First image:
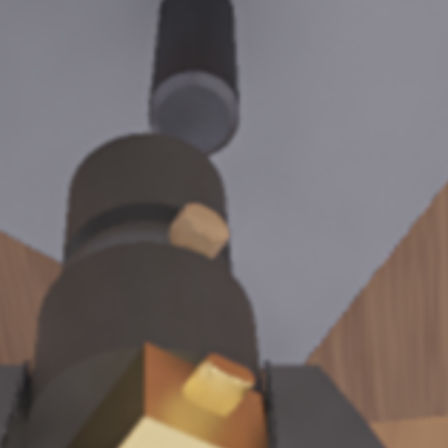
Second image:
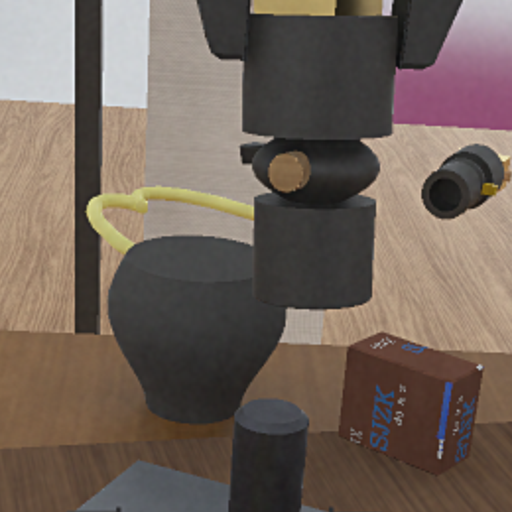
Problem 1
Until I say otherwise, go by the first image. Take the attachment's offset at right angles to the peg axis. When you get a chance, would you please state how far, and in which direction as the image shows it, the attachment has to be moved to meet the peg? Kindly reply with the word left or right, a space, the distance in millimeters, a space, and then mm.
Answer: right 6.8 mm
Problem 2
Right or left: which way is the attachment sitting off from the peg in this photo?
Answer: left
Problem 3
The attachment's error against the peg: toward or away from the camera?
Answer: Away
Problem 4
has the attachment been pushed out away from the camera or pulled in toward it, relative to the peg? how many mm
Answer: pushed out away from the camera, 4.2 mm
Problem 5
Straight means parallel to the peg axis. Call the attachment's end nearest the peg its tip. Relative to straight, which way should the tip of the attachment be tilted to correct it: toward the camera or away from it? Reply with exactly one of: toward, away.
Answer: away
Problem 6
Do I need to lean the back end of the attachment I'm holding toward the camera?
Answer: Yes.
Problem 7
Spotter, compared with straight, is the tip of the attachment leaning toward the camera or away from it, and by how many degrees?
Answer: Toward the camera, 7°
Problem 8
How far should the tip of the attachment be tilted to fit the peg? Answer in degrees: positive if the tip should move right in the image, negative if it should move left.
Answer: +3°
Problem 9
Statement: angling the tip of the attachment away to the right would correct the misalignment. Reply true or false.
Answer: true
